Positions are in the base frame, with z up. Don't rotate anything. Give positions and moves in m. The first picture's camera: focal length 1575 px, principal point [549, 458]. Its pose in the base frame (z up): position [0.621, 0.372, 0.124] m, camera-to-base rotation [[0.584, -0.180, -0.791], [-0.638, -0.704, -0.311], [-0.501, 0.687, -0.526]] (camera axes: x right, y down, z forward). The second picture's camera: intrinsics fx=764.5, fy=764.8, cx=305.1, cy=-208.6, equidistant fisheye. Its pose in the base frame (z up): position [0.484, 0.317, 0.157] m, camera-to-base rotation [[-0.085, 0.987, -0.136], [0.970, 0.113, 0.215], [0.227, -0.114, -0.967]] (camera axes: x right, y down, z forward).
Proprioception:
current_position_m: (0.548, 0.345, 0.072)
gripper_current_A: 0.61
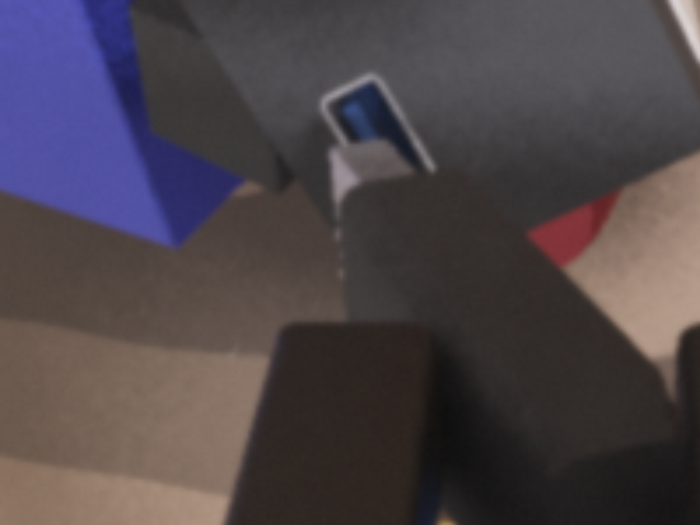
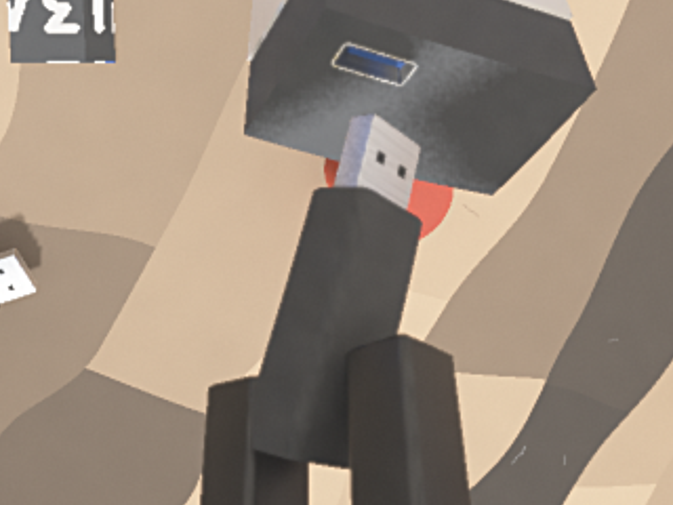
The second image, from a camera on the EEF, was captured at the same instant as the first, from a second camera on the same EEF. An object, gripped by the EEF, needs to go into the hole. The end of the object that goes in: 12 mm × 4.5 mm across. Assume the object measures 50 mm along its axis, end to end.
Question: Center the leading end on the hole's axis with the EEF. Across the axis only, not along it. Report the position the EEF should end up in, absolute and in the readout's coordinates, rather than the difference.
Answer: (0.548, 0.344, 0.072)
